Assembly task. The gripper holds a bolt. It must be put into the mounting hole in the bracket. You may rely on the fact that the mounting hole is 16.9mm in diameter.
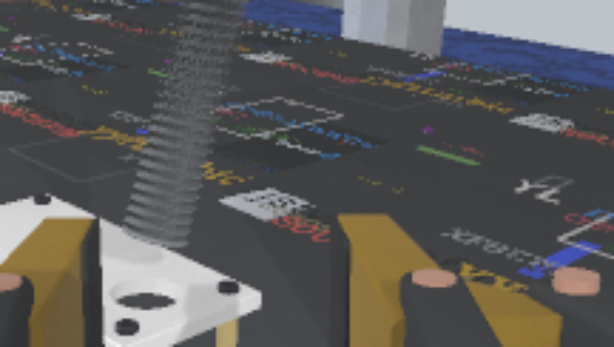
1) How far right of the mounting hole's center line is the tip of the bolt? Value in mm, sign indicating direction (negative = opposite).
1.6
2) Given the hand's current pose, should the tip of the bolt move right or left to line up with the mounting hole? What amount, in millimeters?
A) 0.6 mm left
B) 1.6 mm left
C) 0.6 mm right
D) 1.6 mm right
B
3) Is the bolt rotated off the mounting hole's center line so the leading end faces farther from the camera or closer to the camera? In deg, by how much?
11° closer
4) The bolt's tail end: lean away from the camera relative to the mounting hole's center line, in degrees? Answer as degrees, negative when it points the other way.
11
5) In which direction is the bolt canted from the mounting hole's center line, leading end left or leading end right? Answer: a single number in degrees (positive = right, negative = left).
-13
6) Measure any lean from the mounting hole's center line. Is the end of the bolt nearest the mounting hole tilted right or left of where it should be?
left
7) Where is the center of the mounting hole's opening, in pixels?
(146, 292)
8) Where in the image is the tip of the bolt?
(153, 238)
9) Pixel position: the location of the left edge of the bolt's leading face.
(123, 230)
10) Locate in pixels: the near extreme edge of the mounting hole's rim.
(145, 309)
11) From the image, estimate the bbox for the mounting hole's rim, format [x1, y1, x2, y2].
[109, 277, 182, 309]
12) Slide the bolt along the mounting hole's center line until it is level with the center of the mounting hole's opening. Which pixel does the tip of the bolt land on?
(153, 292)
